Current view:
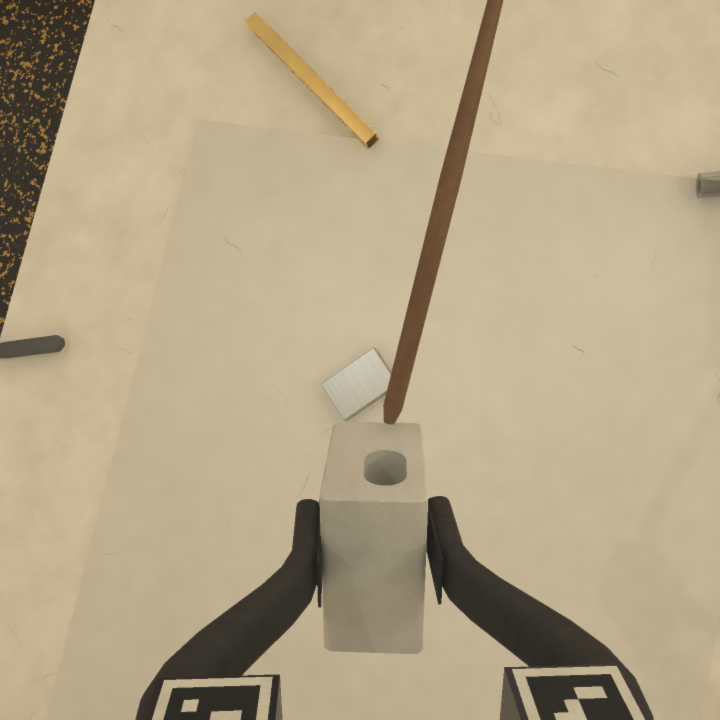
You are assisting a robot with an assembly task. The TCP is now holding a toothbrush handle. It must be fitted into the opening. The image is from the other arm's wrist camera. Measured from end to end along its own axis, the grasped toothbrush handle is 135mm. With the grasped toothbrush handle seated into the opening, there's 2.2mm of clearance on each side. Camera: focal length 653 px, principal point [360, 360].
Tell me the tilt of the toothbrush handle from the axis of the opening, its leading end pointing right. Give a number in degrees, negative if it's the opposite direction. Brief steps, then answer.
Leading end at [389, 419]
50 mm back along its center line: [445, 198]
If it were straight, that would be at [392, 193]
The difference has a component of 53.8 px right
At about 4.95 px/mm, that's 53.8 / 4.95 = 10.9 mm
Its back end leans asin(10.9 / 50) = 13° that way, so its leading end points left
Answer: -13

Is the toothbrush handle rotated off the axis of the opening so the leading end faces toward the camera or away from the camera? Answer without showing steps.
Toward

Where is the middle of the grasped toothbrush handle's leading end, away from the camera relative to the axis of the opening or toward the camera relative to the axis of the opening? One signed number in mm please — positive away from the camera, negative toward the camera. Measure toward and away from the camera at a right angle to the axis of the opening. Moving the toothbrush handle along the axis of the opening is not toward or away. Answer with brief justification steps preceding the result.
Leading end at [389, 419], opening at [385, 466]
Gap along the axis ≈ 2.1 mm
Pushed straight in, it lands at [389, 427]
Its miss has a component of 39.2 px away from the camera
Scale that way ≈ 2.19 px/mm
Offset = 39.2 / 2.19 = 17.9 mm
Answer: 17.9

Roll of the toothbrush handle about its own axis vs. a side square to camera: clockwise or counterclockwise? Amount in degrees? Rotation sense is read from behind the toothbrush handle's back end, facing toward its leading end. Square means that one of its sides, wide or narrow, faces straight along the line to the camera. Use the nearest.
0 degrees

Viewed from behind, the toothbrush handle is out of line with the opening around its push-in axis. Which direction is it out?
Clockwise

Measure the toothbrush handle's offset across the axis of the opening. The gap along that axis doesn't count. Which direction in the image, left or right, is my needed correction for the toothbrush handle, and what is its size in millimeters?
Left, 0.9 mm

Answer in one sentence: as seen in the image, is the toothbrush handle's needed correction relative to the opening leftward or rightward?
Its needed correction is leftward.
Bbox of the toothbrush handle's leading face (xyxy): [383, 414, 395, 424]
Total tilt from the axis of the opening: 13 degrees
